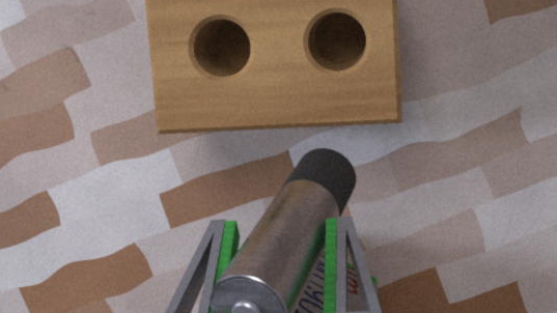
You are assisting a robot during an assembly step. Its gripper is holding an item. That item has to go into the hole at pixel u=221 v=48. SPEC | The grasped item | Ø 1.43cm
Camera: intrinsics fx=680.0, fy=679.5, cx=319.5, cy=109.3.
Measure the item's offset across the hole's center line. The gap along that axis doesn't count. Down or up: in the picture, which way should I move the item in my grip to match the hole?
up
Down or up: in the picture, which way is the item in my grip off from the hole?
down
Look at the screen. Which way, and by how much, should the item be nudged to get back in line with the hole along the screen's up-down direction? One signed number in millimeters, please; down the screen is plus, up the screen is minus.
-28.7 mm
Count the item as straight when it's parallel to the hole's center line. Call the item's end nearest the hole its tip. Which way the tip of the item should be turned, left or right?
It should be turned to the left.
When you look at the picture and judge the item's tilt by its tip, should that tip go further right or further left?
The tip should go further left.
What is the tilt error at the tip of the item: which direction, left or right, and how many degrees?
Right, 13°
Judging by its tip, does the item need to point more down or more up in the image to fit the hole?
down
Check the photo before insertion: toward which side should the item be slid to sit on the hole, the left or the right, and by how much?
The left, 28.0 mm
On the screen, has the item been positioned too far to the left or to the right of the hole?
It has been positioned too far to the right.
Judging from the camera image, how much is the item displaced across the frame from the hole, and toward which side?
28.0 mm toward the right
